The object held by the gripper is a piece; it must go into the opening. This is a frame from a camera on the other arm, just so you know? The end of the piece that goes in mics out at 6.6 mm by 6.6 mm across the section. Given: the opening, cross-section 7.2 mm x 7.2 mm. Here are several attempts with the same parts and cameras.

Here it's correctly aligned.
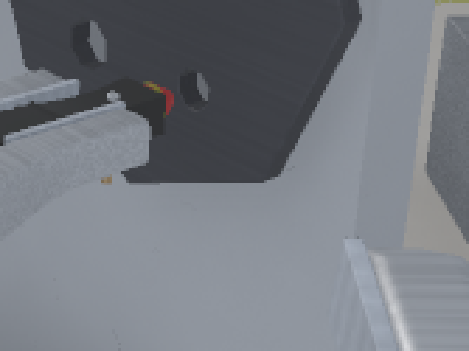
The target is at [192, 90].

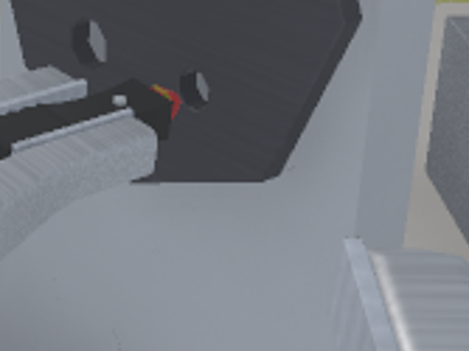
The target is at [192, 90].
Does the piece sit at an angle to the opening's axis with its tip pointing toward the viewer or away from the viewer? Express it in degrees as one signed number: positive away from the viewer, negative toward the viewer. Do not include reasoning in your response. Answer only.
0
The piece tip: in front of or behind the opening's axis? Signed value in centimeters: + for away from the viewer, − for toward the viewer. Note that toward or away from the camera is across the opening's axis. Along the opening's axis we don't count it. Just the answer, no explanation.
-0.13
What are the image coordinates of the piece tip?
[174, 100]
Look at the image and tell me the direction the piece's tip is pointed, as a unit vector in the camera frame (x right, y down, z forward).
[0.81, -0.21, 0.55]

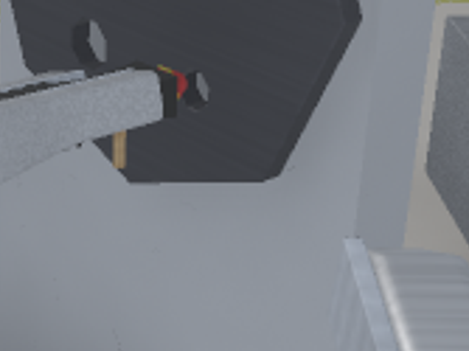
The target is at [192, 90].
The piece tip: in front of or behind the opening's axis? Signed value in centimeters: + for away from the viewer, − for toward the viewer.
-0.35
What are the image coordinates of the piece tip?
[180, 82]
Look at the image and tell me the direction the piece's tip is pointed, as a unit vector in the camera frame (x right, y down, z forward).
[0.81, -0.18, 0.56]

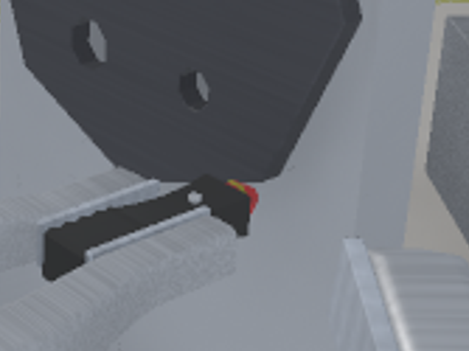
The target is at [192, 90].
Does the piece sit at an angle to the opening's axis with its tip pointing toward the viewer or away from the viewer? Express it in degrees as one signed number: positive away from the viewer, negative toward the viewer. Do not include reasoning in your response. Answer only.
-1
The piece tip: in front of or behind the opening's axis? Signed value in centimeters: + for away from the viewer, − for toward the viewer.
-1.11
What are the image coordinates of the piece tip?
[251, 194]
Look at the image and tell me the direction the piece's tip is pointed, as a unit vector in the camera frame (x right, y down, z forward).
[0.82, -0.22, 0.54]
